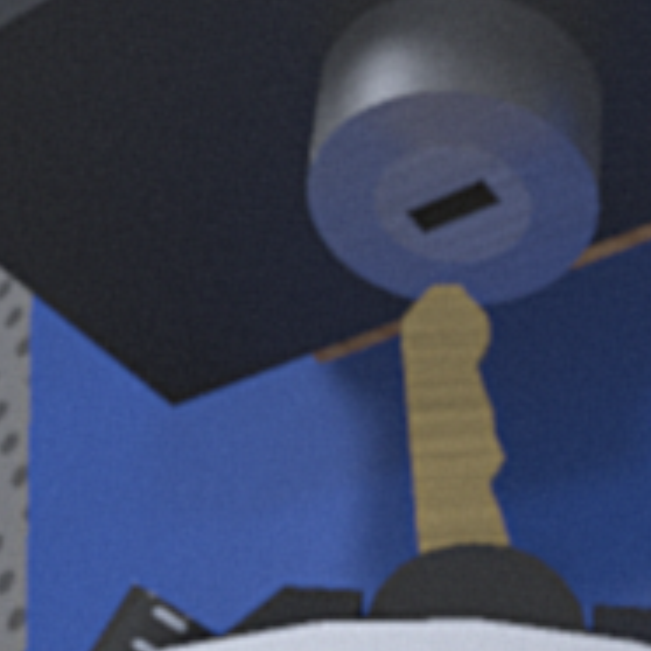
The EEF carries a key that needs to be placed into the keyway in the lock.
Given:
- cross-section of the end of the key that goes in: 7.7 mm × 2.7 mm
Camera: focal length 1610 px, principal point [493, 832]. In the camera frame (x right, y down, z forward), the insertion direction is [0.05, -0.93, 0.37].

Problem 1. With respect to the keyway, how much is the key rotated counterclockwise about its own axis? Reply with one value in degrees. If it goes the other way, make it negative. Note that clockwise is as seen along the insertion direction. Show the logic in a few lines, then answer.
Across its leading end, its midline runs from [431, 294] to [458, 292]
Matched to the keyway, that would run from [433, 298] to [456, 289]
So it's rolled about 34° clockwise
Final answer: -34
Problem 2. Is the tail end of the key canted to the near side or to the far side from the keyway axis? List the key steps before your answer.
If it were straight, the key would be seen about 50° from end-on
It's seen about 62° from end-on
Its tail end leans 62 - 50 = 12° to the far side, so its leading end points to the near side
Final answer: far side
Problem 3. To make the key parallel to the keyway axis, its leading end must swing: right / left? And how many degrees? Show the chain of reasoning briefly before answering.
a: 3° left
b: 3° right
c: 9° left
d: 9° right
Leading end at [444, 293]
20 mm back along its center line: [463, 516]
If it were straight, that would be at [428, 493]
The difference has a component of 37.0 px right
At about 12.27 px/mm, that's 37.0 / 12.27 = 3.0 mm
Its tail end leans asin(3.0 / 20) = 9° that way, so its leading end points left
Final answer: d
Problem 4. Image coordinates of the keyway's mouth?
[453, 206]
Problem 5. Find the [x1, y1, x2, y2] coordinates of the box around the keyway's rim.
[403, 177, 502, 234]
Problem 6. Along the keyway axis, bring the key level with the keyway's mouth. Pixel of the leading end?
[451, 207]
